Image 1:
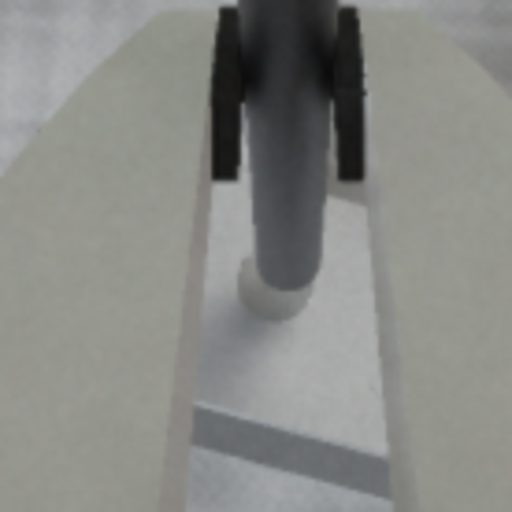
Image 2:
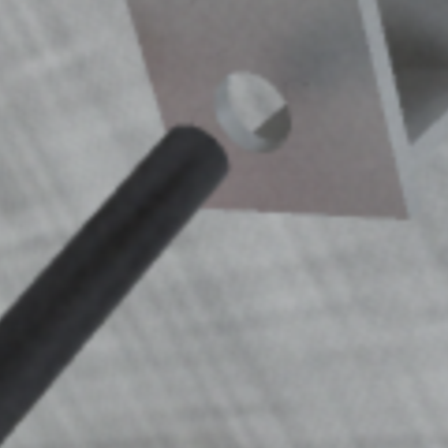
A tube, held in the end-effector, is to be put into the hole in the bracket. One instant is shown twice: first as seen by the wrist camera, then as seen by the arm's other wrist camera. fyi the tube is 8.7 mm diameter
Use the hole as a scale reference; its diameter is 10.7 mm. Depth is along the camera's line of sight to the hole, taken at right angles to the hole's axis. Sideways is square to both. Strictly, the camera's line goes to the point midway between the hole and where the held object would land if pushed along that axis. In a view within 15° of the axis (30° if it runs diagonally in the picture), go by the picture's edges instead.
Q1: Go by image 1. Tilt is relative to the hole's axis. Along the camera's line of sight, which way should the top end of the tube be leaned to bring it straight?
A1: Away from the camera
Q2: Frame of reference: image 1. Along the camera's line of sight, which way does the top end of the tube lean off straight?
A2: Toward the camera
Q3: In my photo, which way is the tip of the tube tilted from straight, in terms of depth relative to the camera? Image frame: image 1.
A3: Away from the camera
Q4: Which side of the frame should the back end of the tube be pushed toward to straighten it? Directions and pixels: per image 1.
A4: Right
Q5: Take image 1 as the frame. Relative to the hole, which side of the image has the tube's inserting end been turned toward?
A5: Right
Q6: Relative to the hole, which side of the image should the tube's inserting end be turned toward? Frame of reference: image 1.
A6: Left
